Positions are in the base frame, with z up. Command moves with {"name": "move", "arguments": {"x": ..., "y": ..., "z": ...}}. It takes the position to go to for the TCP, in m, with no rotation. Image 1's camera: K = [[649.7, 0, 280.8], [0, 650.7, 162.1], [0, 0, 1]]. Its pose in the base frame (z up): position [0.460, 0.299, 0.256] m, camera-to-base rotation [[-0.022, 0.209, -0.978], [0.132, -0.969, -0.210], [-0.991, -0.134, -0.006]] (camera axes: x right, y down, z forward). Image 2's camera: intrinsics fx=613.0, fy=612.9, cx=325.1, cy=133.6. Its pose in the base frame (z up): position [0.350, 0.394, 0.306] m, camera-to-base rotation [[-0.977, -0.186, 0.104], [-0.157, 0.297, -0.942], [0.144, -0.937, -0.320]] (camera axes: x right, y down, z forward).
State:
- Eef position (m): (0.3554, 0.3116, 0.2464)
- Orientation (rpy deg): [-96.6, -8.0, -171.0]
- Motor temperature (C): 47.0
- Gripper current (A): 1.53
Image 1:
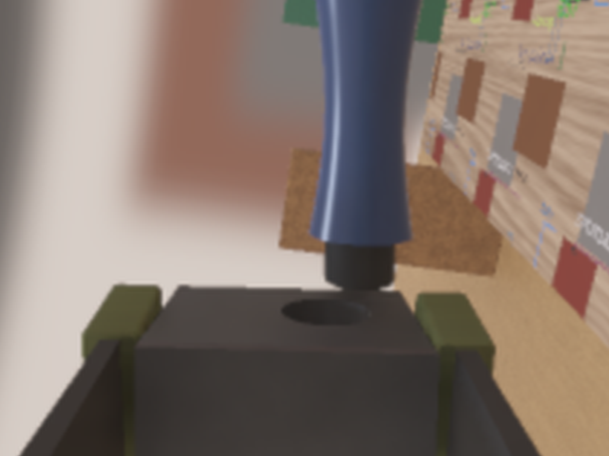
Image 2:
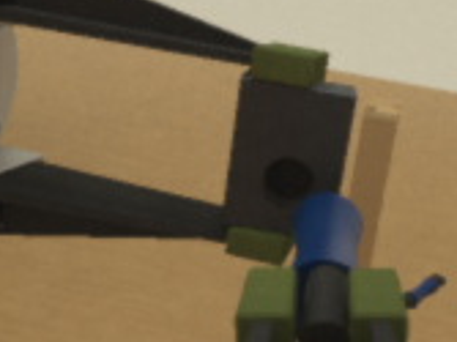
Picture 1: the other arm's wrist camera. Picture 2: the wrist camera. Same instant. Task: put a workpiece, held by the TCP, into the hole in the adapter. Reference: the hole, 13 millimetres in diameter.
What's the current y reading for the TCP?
0.3116 m
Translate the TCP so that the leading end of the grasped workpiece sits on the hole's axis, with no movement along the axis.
{"name": "move", "arguments": {"x": 0.3661, "y": 0.3124, "z": 0.2523}}
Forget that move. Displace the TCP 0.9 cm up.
{"name": "move", "arguments": {"x": 0.3554, "y": 0.3116, "z": 0.2554}}
